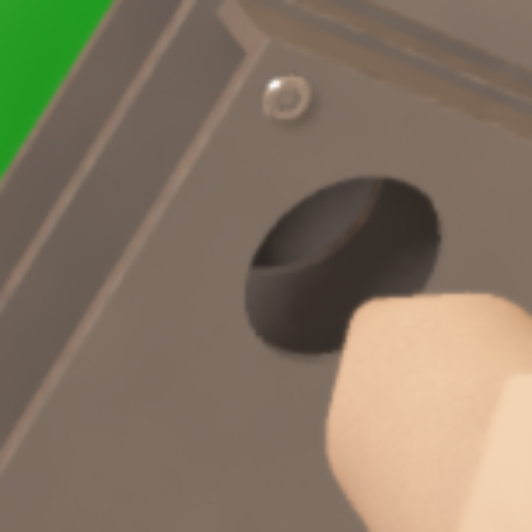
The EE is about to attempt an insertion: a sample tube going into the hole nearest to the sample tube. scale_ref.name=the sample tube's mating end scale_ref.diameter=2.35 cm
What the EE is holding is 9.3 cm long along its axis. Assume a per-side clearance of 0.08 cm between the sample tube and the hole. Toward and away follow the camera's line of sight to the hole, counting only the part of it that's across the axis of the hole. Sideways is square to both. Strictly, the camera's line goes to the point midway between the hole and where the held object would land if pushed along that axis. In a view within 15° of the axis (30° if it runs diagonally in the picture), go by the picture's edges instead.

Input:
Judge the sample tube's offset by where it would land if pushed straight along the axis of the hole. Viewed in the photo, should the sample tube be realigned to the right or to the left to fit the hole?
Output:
Right
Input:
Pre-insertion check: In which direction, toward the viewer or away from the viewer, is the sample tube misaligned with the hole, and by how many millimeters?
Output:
Toward the viewer, 10.2 mm
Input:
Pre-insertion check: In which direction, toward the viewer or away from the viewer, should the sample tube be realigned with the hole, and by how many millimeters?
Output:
Away from the viewer, 10.2 mm
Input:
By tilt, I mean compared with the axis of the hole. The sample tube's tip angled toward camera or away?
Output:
away
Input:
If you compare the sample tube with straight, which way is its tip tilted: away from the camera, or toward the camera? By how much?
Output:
Away from the camera, 7 degrees
